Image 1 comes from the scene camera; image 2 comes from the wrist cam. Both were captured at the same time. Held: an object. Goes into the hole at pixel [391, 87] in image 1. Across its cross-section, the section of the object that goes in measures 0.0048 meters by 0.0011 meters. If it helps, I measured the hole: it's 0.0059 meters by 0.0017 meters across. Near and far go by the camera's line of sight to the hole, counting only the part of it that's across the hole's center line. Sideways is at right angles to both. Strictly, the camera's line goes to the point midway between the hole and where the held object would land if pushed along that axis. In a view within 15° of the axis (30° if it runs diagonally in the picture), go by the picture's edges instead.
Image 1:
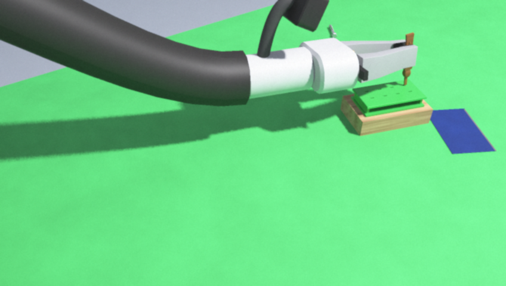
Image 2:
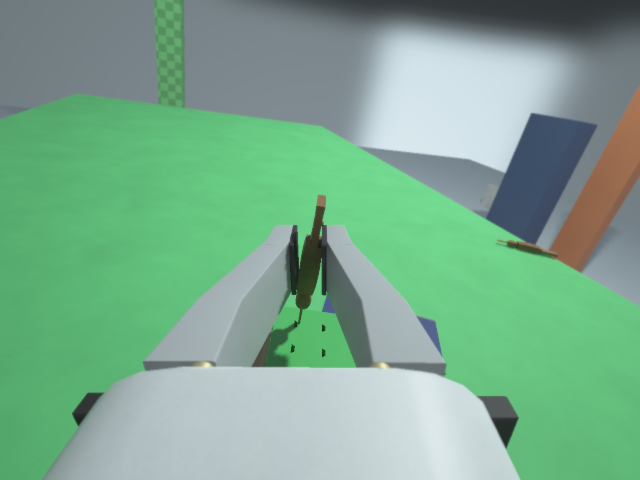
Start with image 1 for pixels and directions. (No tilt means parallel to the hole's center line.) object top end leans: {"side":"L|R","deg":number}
{"side":"L","deg":7.2}
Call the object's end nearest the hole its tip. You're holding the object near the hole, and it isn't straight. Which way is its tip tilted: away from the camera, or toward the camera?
away
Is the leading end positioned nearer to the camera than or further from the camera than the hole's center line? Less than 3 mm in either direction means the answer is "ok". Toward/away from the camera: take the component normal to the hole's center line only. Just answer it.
further
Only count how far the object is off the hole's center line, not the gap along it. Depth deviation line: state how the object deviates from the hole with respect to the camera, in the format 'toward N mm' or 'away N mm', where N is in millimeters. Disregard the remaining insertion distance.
away 9.3 mm
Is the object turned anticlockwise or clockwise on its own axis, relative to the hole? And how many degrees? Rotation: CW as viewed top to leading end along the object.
Can't tell exactly from this view: probably between 4.0° clockwise and 23.0° anticlockwise. A closer look or another angle would help.
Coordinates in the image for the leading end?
[405, 84]
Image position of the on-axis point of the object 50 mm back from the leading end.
[408, 50]
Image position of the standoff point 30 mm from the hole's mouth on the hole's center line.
[396, 66]
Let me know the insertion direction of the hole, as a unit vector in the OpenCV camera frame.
[0.00, 0.76, 0.65]
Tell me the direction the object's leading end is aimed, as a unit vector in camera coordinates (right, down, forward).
[0.14, 0.73, 0.67]
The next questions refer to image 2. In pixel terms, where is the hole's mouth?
[292, 348]
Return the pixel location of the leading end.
[299, 321]
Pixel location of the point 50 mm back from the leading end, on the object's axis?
[313, 244]
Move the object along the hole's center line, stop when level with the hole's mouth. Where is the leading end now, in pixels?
[298, 323]
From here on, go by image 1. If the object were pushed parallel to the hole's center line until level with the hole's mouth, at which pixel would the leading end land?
[405, 85]
